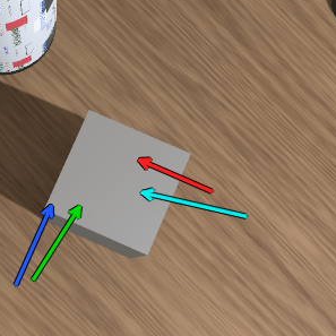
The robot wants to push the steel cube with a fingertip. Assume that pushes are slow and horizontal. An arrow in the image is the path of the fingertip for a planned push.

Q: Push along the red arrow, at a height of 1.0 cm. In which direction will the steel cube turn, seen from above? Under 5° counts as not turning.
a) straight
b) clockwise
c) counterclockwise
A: c
